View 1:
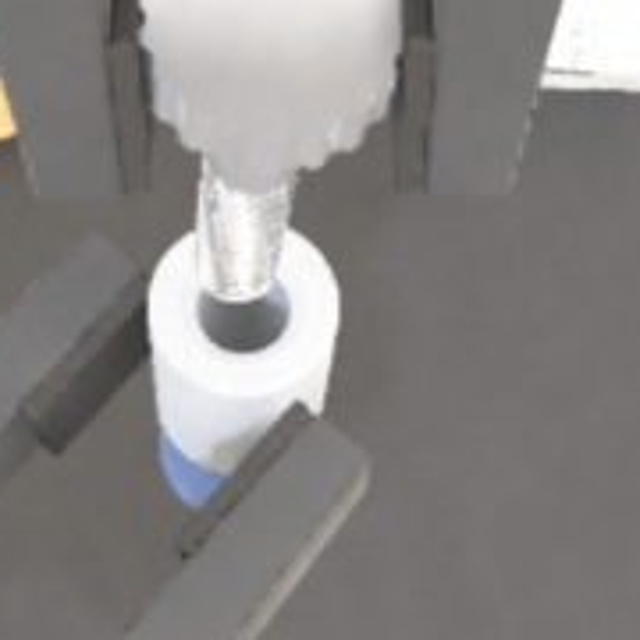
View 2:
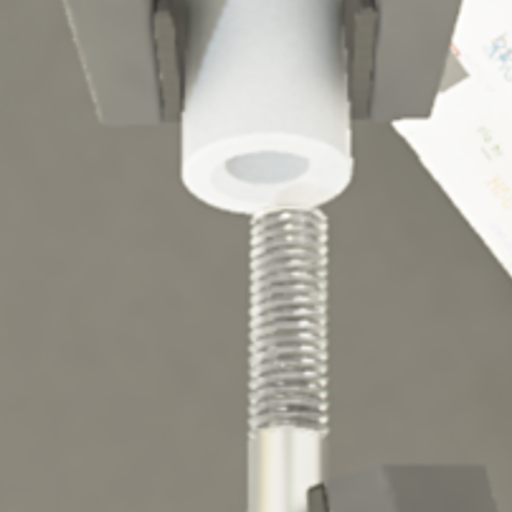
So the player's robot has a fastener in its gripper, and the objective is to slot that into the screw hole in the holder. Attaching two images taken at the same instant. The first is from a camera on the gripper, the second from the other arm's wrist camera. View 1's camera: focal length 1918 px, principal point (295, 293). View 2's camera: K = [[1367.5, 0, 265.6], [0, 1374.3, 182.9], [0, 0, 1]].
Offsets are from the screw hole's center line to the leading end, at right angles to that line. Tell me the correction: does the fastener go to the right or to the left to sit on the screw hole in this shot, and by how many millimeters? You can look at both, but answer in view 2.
To the left, 2 millimeters
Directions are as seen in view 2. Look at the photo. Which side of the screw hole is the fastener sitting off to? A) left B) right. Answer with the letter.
B
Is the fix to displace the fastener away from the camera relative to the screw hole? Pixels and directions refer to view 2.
No
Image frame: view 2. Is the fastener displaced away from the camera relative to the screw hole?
Yes
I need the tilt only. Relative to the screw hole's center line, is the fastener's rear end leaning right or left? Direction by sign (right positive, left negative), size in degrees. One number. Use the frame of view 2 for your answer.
-1.3
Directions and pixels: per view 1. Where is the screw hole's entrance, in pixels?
(243, 303)
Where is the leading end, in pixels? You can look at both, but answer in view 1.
(235, 263)
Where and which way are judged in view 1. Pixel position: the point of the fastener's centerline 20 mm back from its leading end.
(249, 171)
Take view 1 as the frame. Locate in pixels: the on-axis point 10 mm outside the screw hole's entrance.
(245, 265)
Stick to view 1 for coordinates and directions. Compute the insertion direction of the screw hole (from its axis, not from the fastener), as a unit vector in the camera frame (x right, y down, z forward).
[-0.04, 0.35, 0.94]
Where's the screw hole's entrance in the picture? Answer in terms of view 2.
(267, 178)
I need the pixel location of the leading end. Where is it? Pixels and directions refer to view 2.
(289, 217)
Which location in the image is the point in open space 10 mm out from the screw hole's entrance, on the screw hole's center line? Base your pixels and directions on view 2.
(268, 265)
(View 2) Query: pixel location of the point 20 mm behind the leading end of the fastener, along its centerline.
(288, 403)
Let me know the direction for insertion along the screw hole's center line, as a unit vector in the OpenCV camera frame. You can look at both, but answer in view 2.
[-0.01, -0.89, 0.46]
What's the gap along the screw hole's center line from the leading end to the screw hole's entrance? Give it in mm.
4 mm
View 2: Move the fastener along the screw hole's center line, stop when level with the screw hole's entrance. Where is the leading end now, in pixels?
(288, 183)
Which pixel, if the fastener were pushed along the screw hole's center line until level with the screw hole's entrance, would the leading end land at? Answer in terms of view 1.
(235, 278)
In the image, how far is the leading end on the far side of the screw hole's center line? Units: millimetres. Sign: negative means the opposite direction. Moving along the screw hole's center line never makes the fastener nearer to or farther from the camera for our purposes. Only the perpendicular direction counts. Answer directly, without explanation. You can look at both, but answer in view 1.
2
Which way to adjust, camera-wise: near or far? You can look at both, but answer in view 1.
Near.
